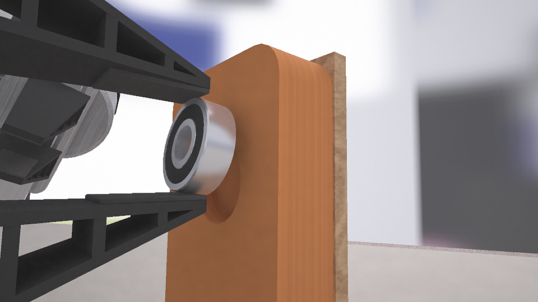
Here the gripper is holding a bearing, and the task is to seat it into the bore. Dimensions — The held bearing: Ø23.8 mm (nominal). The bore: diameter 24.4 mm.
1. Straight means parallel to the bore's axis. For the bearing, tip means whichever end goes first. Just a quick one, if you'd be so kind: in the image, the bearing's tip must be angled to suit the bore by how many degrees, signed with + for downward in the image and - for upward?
-9.3°

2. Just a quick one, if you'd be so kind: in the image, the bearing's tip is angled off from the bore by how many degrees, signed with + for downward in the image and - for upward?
+9.3°

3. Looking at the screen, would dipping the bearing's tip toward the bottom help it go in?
No

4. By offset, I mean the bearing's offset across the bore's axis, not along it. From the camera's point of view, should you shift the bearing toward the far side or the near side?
The far side

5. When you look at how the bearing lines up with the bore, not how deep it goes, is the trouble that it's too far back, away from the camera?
No

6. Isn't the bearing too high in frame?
Yes

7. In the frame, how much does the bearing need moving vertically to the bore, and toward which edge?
8.0 mm, toward the bottom edge

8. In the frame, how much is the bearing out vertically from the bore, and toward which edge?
8.0 mm, toward the top edge
